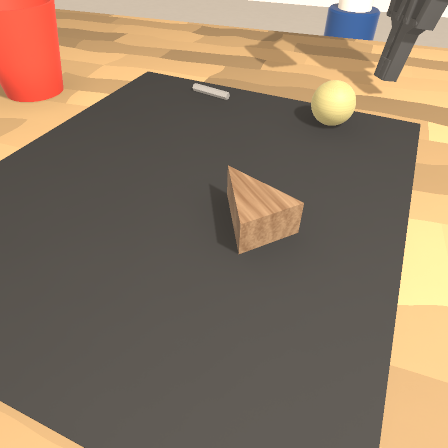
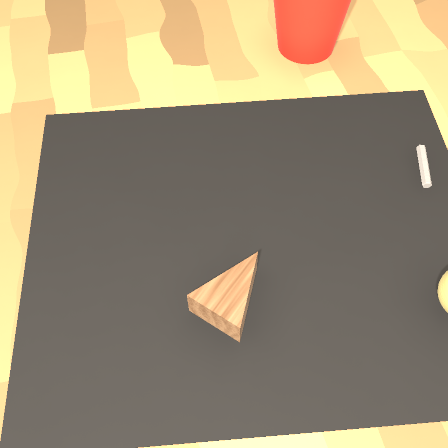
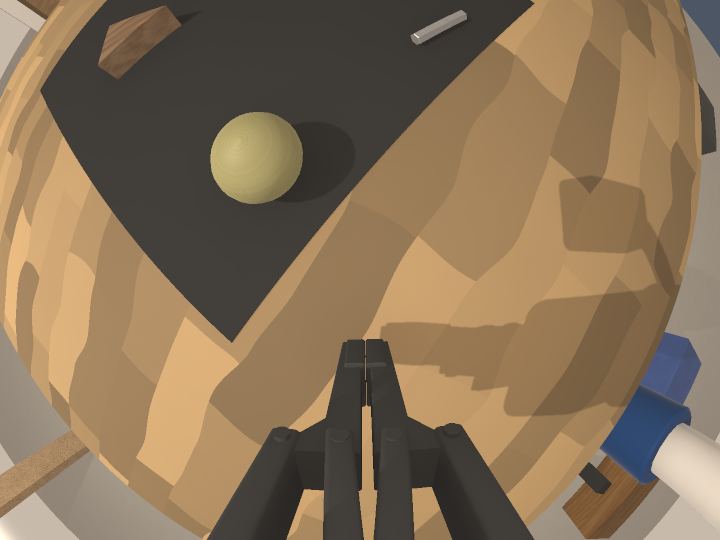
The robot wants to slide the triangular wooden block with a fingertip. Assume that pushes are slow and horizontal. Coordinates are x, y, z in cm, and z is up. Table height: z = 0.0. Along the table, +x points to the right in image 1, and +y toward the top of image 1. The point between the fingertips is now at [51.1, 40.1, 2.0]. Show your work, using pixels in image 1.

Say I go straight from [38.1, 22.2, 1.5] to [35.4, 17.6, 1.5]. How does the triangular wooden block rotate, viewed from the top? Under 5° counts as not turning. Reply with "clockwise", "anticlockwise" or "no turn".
Center of mass: [255, 210]
Path: [289, 167] to [259, 203]
The line of the push goes through the center of mass.
That leaves almost no lever to turn it.
Answer: no turn
